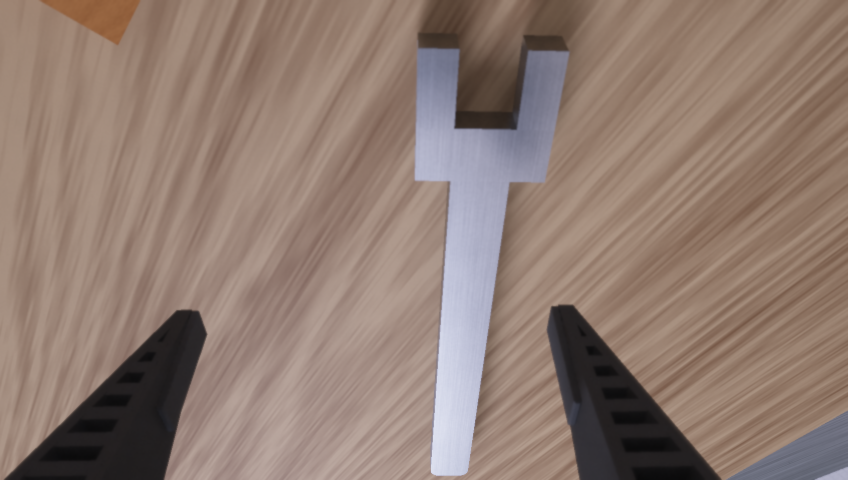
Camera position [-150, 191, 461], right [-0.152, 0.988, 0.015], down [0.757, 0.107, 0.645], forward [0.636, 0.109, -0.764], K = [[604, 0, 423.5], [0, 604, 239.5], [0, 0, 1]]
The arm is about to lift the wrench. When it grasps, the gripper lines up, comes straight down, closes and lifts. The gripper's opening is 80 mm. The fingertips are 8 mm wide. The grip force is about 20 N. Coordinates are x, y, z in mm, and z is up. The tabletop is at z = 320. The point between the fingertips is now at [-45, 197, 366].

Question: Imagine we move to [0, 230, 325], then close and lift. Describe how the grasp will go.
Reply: It's held firmly, and lifts cleanly.

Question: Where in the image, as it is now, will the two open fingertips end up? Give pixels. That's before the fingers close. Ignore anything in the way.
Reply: [347, 328] and [584, 325]

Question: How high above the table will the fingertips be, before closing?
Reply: 5 mm

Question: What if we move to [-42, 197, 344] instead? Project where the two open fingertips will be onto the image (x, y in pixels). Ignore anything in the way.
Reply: [226, 268] and [531, 265]

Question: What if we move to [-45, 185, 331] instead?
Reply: [191, 223] and [483, 220]
